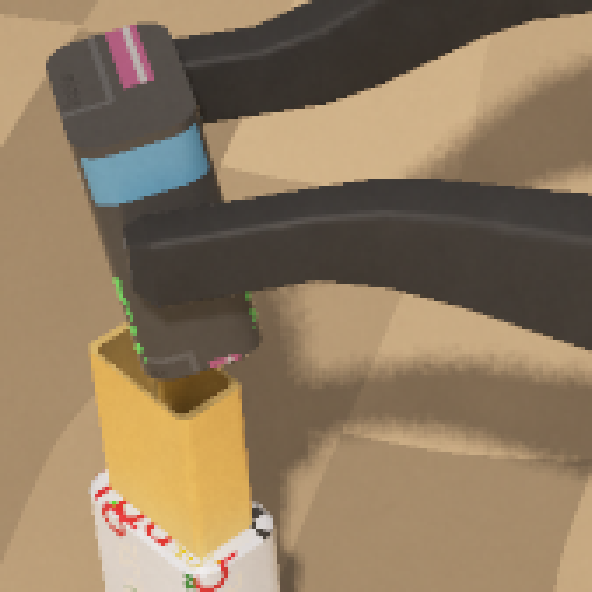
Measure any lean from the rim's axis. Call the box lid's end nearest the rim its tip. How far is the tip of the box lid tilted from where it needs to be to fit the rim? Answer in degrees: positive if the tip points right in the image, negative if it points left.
+8°

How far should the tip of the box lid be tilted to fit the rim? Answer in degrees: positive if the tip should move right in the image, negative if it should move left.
-8°

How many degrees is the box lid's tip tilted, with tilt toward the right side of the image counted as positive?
8°

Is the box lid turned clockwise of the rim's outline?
Yes.

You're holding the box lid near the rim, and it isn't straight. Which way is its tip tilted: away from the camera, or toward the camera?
toward

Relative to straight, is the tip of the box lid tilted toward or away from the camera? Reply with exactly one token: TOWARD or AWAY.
TOWARD

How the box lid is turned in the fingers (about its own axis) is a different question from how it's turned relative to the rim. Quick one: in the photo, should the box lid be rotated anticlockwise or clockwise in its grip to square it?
It should be rotated clockwise in its grip.

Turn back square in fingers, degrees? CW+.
+3°

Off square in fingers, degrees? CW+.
-3°

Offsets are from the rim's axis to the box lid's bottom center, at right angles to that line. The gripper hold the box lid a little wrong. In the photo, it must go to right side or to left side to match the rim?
Left side

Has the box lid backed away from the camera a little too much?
Yes
